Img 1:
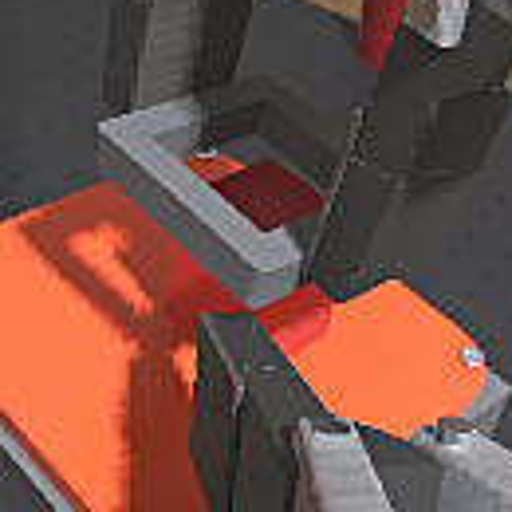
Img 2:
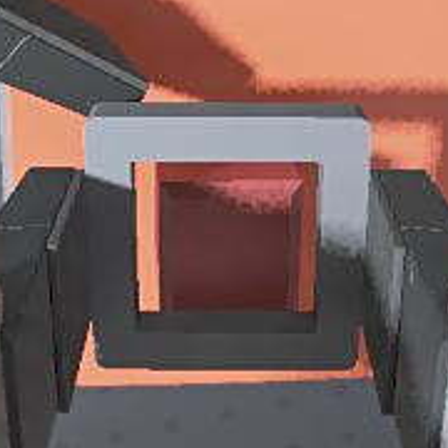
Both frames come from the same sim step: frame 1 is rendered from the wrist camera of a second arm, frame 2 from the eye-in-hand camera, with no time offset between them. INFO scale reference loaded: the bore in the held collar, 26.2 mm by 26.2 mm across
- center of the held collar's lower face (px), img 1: (254, 196)
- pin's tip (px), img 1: (268, 198)
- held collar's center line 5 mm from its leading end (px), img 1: (261, 171)
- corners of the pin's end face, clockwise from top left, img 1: (194, 188), (269, 157), (342, 208), (267, 245)
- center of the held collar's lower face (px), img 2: (226, 230)
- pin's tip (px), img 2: (231, 254)
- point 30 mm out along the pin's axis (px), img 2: (252, 337)
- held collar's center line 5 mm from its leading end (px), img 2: (226, 243)
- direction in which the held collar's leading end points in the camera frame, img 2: [0.02, -0.35, 0.94]
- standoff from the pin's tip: 3.0 mm
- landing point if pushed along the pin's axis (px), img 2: (225, 223)
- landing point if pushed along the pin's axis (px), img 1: (252, 211)
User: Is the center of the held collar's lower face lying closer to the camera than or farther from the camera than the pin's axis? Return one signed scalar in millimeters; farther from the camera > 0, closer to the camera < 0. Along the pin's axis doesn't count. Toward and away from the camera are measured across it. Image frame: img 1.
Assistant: -4.3
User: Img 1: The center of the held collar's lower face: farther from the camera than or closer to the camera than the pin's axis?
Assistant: closer
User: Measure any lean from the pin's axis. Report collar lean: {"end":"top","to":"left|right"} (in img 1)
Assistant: {"end":"top","to":"right"}
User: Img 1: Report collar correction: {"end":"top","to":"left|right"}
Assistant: {"end":"top","to":"left"}
